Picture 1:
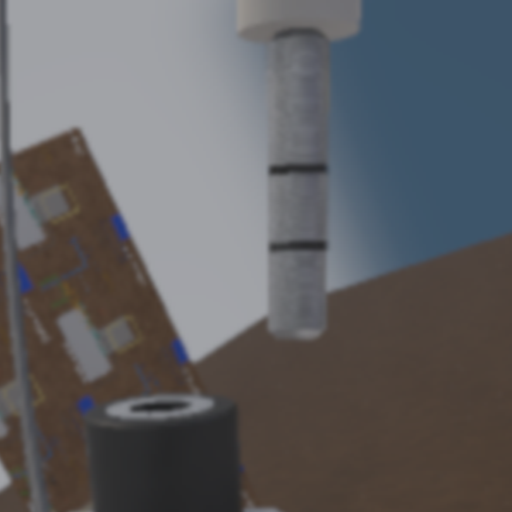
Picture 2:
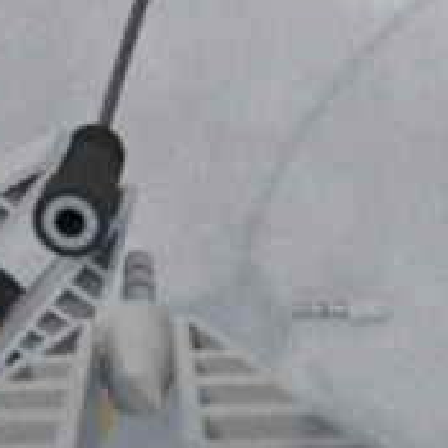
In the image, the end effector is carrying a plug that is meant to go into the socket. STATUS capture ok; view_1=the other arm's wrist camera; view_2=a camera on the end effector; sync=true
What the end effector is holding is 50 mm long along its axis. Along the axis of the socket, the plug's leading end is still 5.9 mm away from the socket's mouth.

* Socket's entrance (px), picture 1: (160, 407)
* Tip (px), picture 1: (297, 336)
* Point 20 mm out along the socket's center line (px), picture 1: (145, 210)
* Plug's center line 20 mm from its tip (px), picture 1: (297, 139)
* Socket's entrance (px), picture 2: (70, 222)
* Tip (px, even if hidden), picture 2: (138, 261)
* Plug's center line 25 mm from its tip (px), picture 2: (137, 318)
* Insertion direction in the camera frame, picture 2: [0.04, -0.53, 0.85]
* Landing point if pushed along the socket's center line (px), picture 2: (140, 250)
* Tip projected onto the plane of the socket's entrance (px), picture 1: (298, 390)
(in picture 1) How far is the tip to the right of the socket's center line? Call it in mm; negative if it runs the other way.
15.3
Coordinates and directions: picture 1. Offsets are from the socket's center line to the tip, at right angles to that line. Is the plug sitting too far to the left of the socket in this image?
No
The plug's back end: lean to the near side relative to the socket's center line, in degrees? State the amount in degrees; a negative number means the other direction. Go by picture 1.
-2
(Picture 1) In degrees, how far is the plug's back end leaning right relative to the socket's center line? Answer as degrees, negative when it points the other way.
2
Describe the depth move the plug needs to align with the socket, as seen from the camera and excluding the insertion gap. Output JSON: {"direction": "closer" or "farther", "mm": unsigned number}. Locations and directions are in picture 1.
{"direction": "closer", "mm": 5.0}
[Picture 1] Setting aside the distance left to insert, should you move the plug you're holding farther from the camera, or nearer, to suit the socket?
Nearer
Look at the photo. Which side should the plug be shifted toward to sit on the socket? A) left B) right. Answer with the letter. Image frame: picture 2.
A
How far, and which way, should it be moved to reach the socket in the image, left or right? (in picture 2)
16.0 mm left
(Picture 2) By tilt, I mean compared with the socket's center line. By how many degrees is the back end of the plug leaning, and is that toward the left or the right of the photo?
3°, toward the right.
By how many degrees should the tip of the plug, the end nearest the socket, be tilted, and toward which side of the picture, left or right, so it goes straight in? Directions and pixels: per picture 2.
3° to the right
